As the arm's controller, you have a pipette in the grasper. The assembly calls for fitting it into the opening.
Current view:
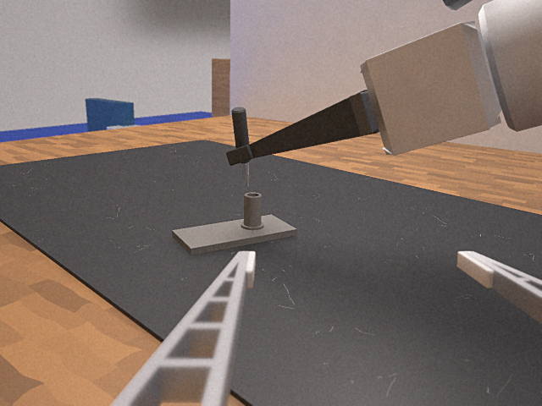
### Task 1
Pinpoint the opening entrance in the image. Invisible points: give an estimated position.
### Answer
[253, 194]
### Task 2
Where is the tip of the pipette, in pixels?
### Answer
[247, 187]
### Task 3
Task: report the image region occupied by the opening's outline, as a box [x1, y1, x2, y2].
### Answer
[247, 193, 258, 196]
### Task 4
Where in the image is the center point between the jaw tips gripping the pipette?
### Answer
[240, 155]
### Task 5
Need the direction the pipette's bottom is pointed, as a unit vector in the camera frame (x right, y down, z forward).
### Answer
[0.07, 0.86, 0.51]
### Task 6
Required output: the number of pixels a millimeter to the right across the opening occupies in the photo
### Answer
1.4
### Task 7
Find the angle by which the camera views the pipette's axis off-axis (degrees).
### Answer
62
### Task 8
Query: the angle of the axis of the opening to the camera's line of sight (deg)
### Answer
74
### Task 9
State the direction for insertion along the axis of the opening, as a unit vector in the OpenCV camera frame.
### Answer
[-0.03, 0.95, 0.30]
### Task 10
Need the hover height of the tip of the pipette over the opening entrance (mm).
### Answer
4
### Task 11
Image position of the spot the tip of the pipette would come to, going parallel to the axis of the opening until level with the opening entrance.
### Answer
[247, 193]
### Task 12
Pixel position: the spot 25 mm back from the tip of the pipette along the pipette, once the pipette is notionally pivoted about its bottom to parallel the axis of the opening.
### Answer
[247, 153]
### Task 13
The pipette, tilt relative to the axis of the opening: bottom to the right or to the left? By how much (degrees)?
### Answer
6° right
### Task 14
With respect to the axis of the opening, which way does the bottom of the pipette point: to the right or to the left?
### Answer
right
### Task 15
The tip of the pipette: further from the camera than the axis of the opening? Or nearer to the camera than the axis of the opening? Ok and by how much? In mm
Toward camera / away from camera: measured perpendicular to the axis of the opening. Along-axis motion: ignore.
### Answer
Can't tell exactly from this view: somewhere between 4 mm nearer and 7 mm further. A closer look or another angle would help.
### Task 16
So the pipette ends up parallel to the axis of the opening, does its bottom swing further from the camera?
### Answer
no
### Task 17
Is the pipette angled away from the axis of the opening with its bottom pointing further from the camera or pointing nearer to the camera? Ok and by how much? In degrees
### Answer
13° further
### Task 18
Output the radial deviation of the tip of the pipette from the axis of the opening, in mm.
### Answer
5
